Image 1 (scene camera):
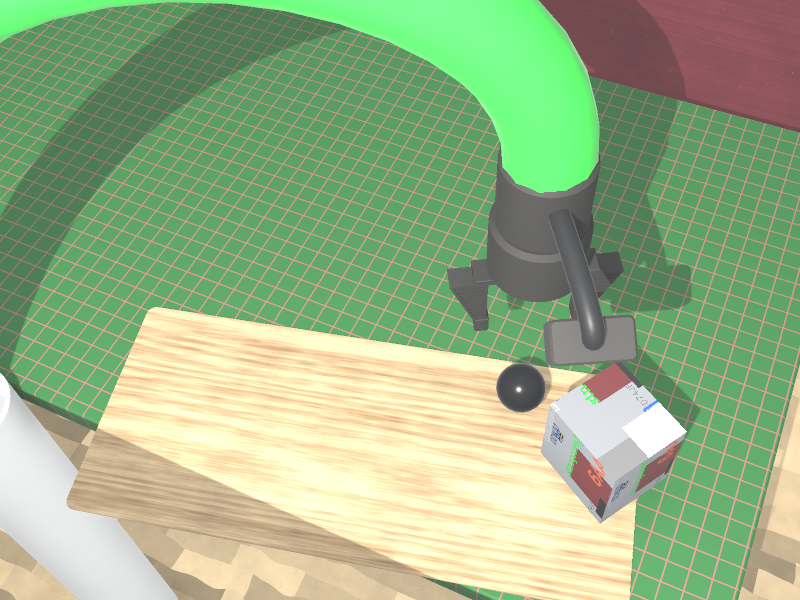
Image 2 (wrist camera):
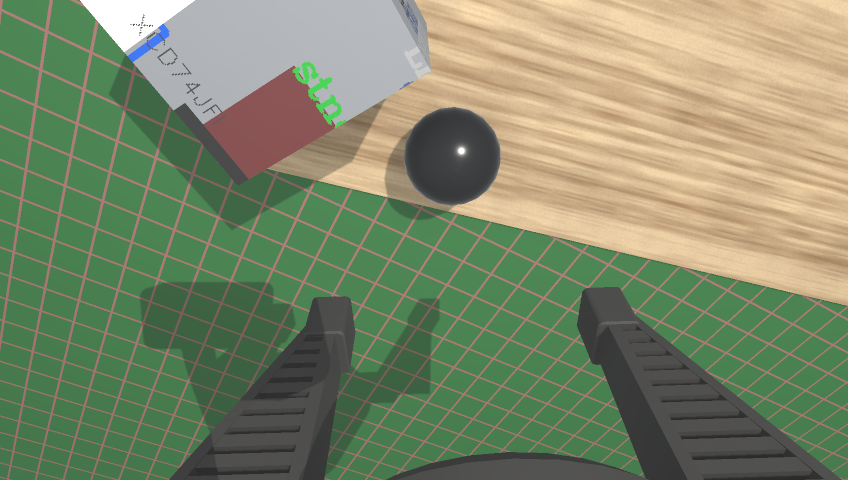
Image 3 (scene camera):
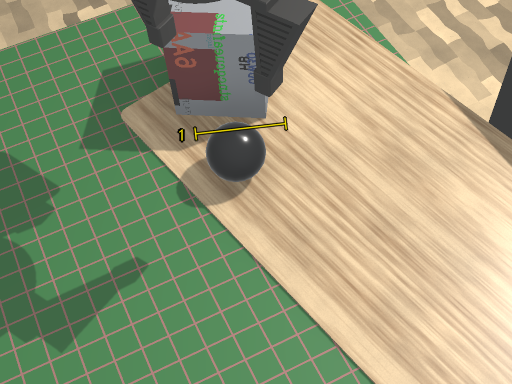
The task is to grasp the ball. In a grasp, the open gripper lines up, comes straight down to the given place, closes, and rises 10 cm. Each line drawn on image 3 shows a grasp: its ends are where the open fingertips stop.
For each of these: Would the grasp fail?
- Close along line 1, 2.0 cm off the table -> Yes
